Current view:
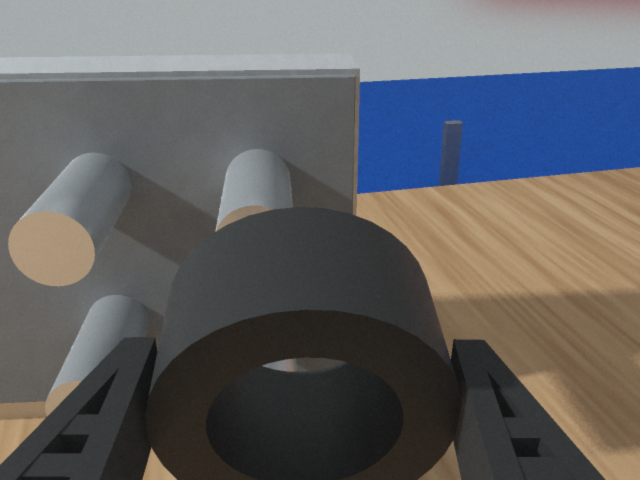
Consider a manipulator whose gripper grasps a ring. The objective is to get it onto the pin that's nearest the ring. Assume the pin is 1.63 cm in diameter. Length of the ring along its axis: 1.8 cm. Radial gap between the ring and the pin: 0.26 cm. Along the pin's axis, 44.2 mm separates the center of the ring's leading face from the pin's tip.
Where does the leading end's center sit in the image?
(300, 315)
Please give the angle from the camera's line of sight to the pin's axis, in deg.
25°
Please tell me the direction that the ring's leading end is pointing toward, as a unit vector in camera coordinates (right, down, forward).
[-0.06, -0.58, 0.81]
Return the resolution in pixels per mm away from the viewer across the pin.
4.5
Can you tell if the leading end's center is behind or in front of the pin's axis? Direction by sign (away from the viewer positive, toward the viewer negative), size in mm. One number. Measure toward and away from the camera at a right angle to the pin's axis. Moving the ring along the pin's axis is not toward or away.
-10.2
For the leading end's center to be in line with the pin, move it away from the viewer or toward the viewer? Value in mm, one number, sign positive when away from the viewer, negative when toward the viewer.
10.2
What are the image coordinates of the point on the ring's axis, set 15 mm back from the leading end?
(304, 404)
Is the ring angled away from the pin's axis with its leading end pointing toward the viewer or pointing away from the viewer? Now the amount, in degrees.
toward, 11°
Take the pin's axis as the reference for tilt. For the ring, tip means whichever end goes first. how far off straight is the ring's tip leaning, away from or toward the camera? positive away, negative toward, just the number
-11°
